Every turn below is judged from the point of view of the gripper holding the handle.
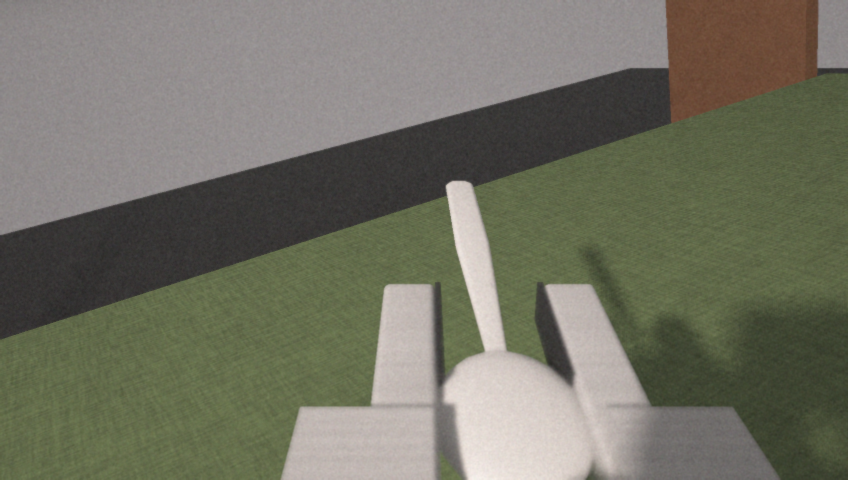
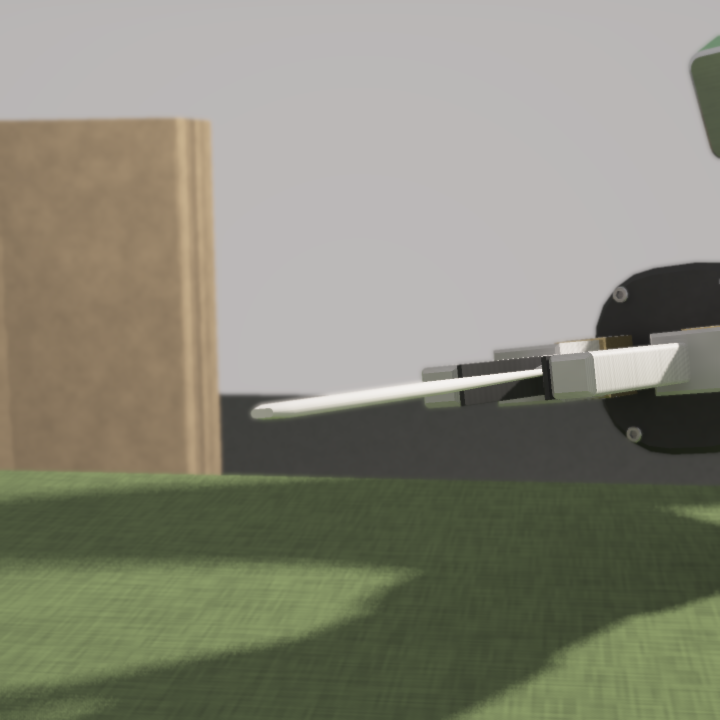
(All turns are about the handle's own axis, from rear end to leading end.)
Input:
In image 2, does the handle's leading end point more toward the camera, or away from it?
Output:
toward
